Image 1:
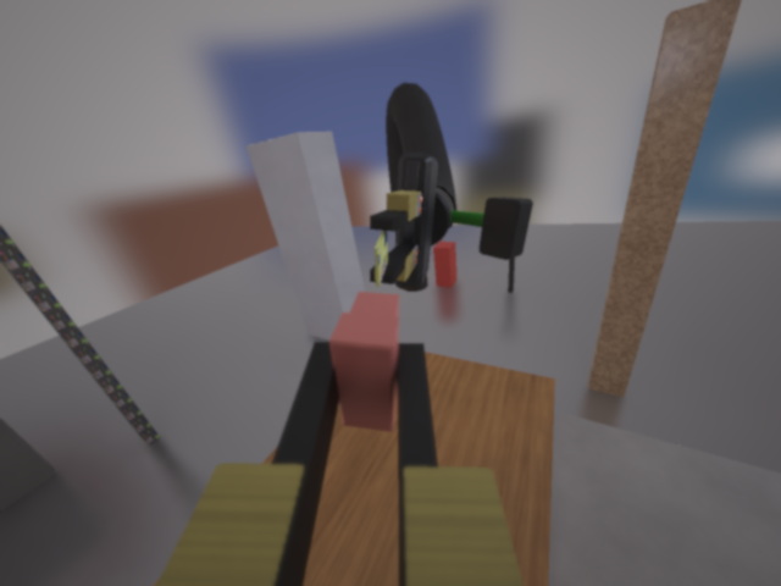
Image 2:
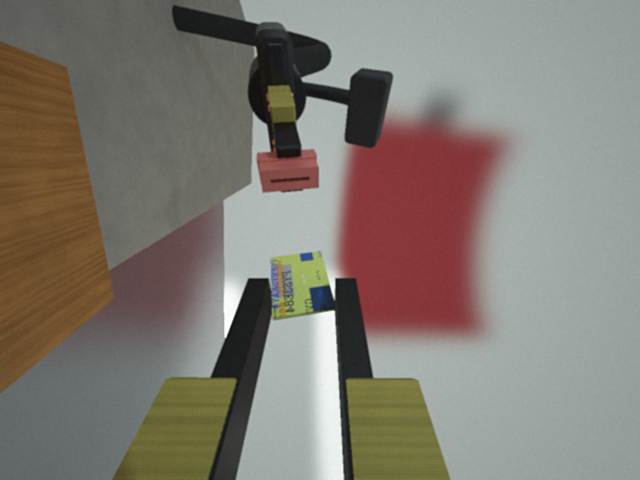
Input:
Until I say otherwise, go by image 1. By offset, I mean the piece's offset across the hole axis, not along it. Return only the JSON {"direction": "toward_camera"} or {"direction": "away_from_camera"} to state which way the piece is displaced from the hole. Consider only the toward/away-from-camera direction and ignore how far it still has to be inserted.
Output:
{"direction": "away_from_camera"}
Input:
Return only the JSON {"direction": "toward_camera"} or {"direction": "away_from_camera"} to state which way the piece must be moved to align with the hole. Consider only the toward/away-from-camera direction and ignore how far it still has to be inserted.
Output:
{"direction": "toward_camera"}
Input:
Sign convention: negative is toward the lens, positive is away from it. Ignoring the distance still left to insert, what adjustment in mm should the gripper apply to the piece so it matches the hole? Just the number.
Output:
-5.9
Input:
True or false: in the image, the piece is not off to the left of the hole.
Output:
False
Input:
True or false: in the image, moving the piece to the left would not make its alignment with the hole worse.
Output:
False
